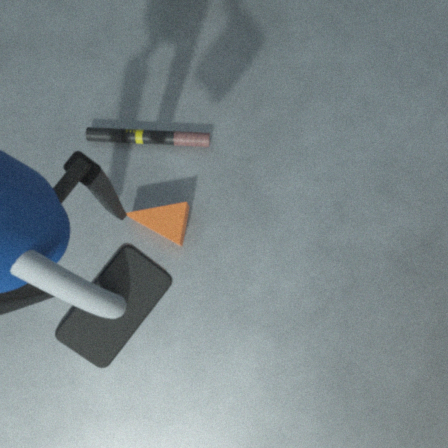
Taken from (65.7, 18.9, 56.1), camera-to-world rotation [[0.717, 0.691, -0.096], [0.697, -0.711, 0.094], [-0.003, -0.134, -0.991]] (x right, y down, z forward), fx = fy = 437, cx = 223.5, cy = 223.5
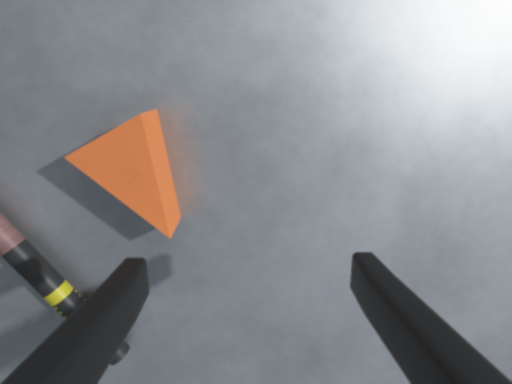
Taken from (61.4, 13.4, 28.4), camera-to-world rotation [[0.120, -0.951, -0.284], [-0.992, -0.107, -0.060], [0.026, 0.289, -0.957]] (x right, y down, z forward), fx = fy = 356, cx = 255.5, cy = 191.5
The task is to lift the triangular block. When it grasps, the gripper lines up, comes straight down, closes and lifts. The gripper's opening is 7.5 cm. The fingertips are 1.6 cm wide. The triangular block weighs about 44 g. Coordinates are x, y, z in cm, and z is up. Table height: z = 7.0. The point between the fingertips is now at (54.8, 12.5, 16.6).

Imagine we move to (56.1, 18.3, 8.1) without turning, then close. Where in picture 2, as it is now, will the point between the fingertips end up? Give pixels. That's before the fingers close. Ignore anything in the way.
(152, 168)

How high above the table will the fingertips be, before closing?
1.1 cm

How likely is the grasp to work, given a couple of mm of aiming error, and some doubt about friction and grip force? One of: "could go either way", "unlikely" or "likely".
likely
